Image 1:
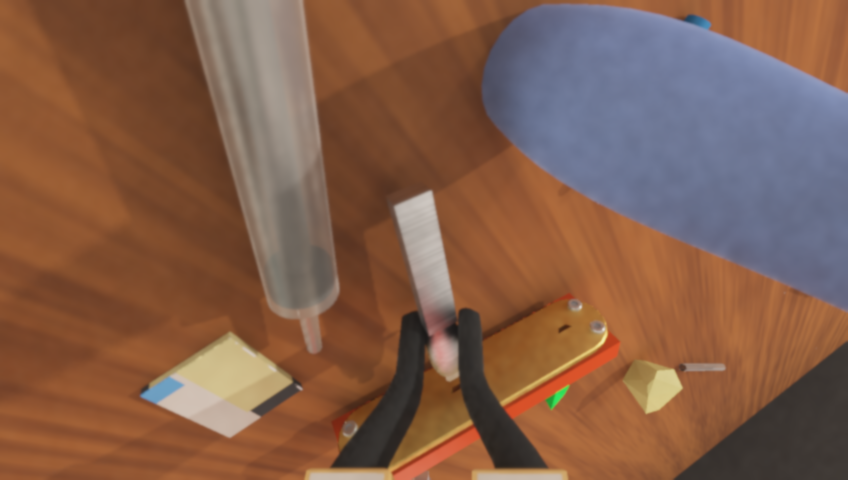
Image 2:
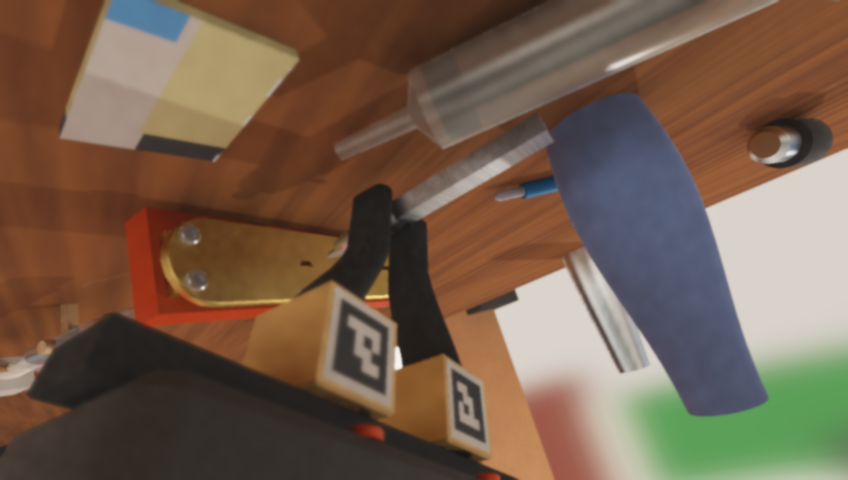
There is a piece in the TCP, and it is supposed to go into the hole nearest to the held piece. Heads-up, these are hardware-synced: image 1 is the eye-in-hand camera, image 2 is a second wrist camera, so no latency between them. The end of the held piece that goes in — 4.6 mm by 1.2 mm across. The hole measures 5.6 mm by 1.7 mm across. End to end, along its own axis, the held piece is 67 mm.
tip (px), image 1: (453,378)
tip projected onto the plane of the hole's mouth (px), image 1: (456,393)
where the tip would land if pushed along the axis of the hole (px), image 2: (304,268)
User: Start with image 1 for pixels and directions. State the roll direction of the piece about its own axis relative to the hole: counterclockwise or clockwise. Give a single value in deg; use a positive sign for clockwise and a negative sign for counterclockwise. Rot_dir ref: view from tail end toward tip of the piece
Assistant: -1
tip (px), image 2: (328,256)
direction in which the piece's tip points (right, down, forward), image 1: [0.18, 0.78, 0.60]
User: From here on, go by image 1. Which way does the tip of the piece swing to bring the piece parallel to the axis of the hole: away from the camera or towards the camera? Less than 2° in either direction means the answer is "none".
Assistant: away
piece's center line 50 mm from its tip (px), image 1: (423,255)
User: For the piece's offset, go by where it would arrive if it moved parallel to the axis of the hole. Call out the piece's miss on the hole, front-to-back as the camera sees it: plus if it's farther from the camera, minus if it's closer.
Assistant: -2.0 mm
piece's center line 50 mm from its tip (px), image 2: (479,167)
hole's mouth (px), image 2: (306,263)
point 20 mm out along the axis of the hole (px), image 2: (356,237)
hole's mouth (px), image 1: (457,387)
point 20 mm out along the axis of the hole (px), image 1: (449,354)
